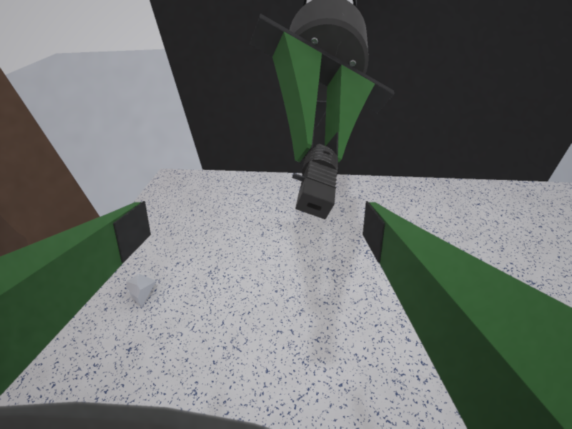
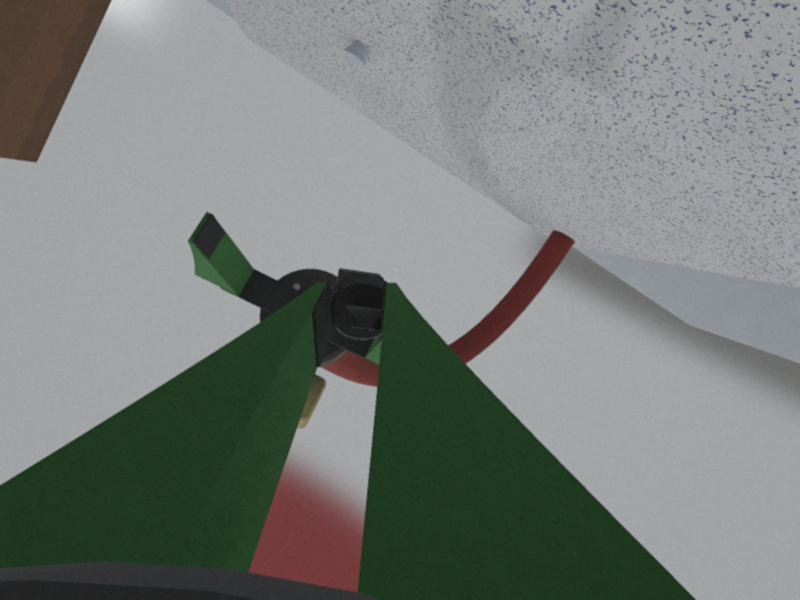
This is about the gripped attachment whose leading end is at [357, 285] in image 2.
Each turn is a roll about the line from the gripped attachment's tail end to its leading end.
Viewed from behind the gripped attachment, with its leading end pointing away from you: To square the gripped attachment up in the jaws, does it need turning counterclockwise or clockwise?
Counterclockwise
